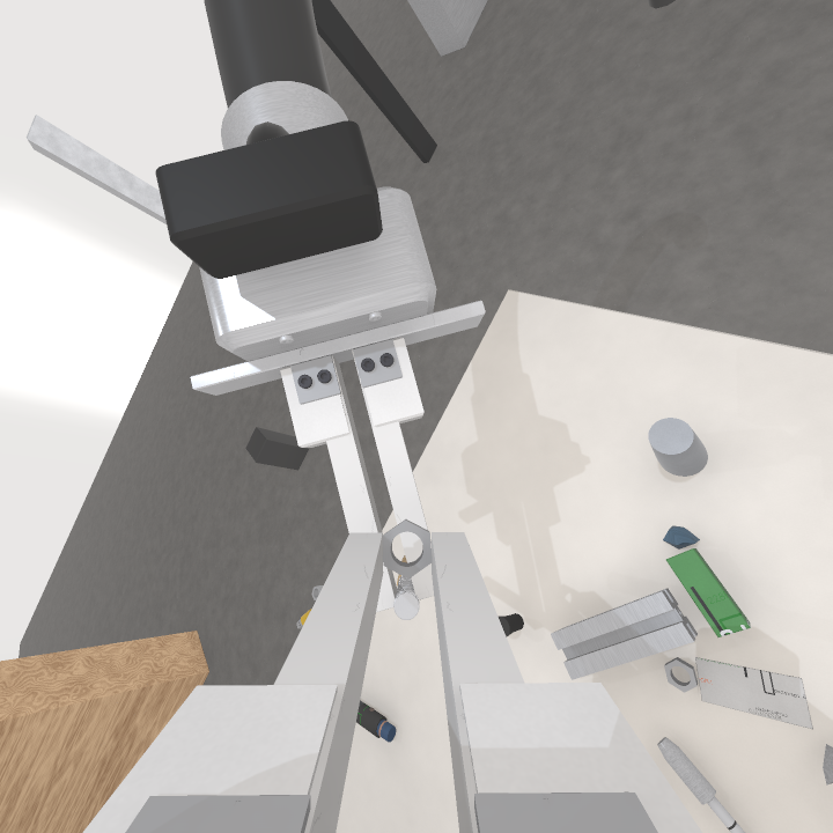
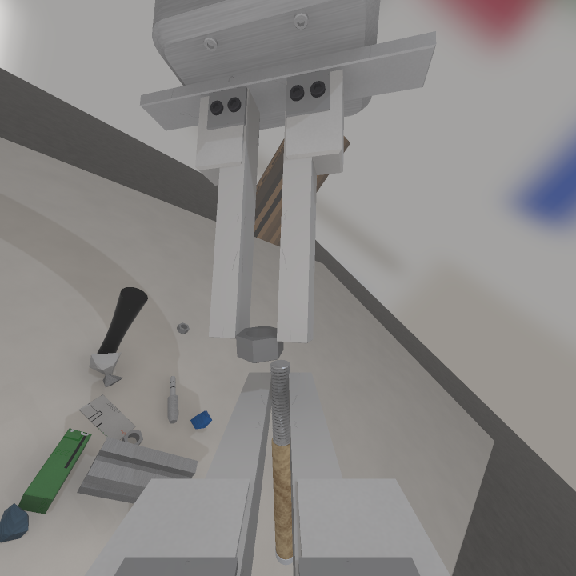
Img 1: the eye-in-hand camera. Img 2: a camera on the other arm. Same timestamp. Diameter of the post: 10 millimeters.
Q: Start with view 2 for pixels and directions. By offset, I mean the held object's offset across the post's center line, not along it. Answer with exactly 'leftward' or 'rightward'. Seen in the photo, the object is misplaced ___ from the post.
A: leftward
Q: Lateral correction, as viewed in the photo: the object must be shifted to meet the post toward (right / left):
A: Right
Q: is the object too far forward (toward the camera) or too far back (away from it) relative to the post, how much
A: too far forward, 21.6 mm
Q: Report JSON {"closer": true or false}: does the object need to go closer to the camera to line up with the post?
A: {"closer": false}
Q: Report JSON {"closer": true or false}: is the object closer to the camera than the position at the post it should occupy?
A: {"closer": true}
